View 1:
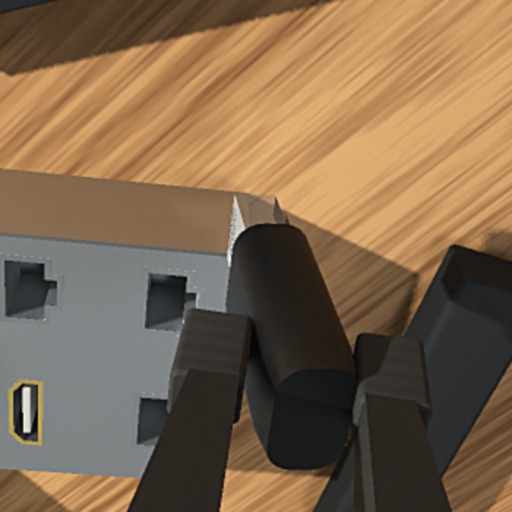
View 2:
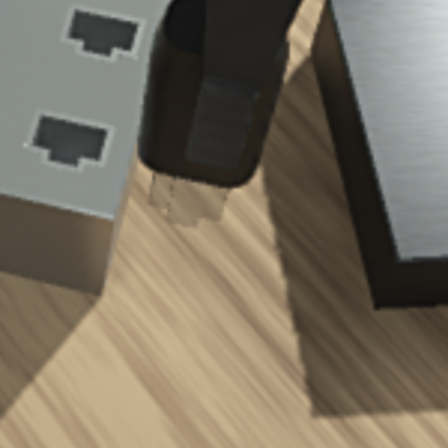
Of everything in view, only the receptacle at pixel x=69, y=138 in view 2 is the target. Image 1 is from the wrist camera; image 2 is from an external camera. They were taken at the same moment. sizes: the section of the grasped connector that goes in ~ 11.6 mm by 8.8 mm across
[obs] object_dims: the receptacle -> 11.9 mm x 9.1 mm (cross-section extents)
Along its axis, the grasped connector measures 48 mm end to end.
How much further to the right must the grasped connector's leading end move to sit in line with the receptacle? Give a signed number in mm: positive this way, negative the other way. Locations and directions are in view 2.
-21

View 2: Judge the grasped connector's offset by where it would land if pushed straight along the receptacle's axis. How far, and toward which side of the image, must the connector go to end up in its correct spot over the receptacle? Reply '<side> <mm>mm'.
left 21mm

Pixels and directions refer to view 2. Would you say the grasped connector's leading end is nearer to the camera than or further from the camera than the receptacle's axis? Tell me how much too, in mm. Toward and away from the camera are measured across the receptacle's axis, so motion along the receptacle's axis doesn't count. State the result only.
Nearer, 14 mm
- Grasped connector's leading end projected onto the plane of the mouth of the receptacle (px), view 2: [180, 227]
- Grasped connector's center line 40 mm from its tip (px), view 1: [298, 379]
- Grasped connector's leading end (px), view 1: [250, 226]

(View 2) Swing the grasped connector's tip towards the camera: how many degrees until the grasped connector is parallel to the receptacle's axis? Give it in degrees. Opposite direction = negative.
7.6

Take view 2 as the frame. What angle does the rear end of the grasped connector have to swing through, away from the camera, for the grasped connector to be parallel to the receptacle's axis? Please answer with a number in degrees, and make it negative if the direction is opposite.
7.6
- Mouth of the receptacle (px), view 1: [165, 302]

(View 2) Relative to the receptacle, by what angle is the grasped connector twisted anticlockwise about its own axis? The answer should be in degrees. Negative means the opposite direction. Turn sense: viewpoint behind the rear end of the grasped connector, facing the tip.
0.0
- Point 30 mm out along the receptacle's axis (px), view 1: [155, 408]
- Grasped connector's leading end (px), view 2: [188, 196]
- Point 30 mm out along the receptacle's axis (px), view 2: [82, 21]
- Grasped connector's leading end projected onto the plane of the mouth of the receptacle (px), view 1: [249, 201]
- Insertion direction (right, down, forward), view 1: [-0.03, -0.53, 0.84]
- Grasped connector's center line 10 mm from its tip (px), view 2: [194, 166]
